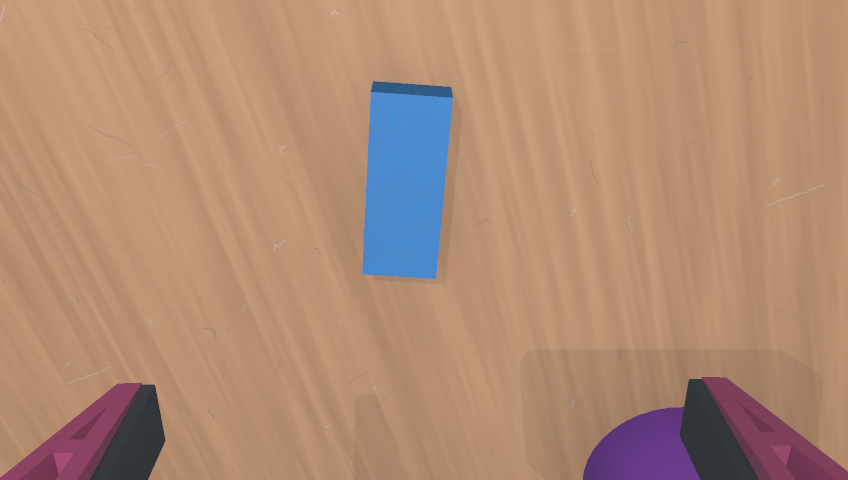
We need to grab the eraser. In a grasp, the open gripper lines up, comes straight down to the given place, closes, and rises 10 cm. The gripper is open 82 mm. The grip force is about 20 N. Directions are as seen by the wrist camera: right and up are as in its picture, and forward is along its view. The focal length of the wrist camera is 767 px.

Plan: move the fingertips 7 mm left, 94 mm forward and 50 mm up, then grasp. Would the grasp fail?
No

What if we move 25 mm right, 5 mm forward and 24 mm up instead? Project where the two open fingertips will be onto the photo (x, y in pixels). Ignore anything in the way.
(327, 255) and (829, 250)

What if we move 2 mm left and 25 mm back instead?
(70, 458) and (732, 451)

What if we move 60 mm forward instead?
(248, 354) and (596, 351)

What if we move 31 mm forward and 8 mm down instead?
(214, 417) and (630, 413)
